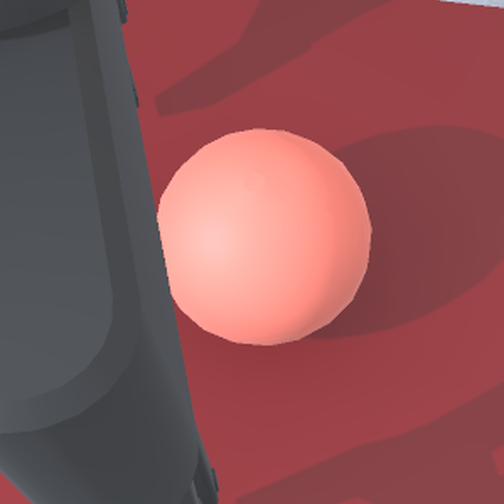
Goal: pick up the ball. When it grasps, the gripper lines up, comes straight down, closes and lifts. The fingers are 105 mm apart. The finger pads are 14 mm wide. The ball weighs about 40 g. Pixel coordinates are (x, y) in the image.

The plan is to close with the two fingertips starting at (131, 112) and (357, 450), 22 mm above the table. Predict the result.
It's held firmly, and lifts cleanly.
